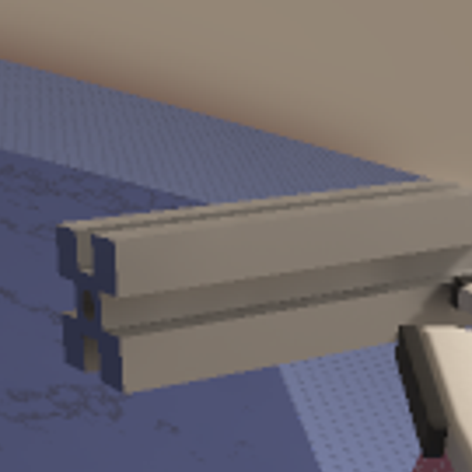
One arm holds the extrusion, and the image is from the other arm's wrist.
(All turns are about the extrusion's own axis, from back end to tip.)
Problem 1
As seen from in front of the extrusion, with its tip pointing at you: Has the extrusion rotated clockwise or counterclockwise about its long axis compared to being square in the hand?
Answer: Counterclockwise
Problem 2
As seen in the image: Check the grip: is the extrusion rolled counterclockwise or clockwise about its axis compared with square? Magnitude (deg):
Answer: Counterclockwise, 11.9 degrees
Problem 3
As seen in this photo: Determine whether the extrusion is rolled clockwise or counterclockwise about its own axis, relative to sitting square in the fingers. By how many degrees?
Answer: Counterclockwise, 11.9 degrees
